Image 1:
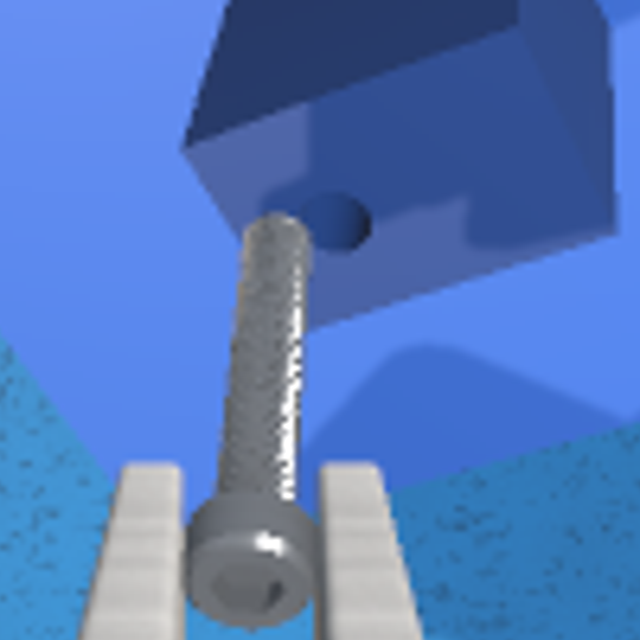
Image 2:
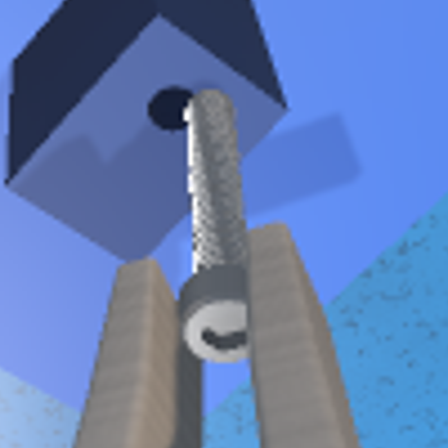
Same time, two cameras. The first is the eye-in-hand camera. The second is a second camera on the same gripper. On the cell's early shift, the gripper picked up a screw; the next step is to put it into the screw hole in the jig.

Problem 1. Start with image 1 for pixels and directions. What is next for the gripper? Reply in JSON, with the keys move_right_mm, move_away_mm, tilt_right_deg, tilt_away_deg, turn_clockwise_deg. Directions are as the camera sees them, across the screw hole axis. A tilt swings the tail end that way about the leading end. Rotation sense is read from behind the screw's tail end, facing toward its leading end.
{"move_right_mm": 4.6, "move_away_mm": -0.7, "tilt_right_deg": -4, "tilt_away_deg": 2, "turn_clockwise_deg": 0}
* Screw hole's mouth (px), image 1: (335, 222)
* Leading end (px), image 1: (277, 240)
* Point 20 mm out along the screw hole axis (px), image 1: (308, 368)
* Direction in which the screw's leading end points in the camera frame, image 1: [0.06, -0.73, 0.68]
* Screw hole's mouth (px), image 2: (173, 108)
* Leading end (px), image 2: (210, 108)
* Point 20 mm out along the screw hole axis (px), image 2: (187, 193)
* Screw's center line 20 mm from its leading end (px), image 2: (217, 202)
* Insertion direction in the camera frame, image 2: [-0.11, -0.64, 0.76]
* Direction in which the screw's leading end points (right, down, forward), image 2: [-0.05, -0.68, 0.73]
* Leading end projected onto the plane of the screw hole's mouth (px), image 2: (207, 95)
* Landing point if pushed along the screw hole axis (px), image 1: (281, 218)

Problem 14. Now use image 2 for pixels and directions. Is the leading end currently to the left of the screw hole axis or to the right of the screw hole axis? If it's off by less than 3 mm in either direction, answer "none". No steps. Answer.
Right

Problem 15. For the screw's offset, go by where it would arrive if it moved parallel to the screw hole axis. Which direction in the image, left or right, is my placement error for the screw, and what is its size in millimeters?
Right, 4.5 mm
